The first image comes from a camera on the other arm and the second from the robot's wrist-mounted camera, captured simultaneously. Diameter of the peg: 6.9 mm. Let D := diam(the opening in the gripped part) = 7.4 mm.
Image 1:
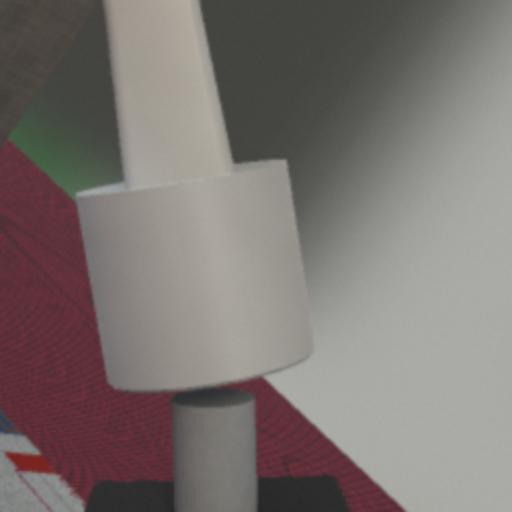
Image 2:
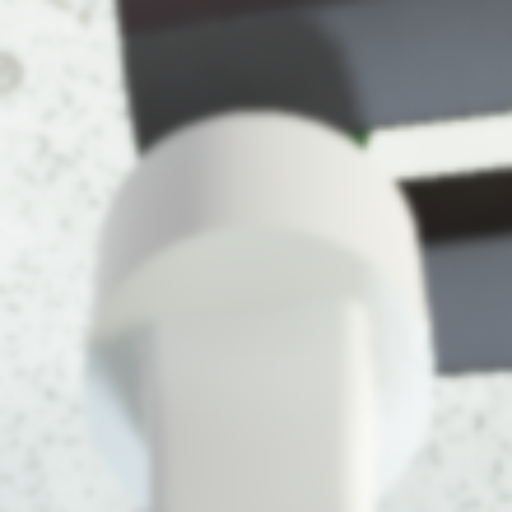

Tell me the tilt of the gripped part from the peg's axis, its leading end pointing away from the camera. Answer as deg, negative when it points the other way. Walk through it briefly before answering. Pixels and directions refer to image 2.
Leading end at (256, 262)
20 mm back along its center line: (258, 424)
If it were straight, that would be at (262, 372)
The difference has a component of 53.3 px away from the camera
At about 19.91 px/mm, that's 53.3 / 19.91 = 2.7 mm
Its back end leans asin(2.7 / 20) = 8° that way, so its leading end points towards the camera
So: -8

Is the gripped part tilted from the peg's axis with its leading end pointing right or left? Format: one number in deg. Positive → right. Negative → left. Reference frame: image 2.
1
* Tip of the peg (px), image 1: (212, 397)
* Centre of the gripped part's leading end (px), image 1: (211, 366)
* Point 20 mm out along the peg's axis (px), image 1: (206, 153)
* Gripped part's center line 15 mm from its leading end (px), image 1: (182, 187)
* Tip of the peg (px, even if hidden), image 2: (278, 248)
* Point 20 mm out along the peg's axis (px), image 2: (287, 354)
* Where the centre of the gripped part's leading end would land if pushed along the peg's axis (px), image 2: (255, 250)
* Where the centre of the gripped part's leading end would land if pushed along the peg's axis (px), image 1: (212, 394)

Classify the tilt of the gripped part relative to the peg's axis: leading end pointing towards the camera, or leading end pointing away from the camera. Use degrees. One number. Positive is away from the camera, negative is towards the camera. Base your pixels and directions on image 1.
-1

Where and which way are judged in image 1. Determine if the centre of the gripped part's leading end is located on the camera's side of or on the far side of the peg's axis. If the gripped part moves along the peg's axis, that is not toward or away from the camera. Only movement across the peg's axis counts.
Far side

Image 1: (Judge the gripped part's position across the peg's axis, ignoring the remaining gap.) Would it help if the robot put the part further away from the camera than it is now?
No
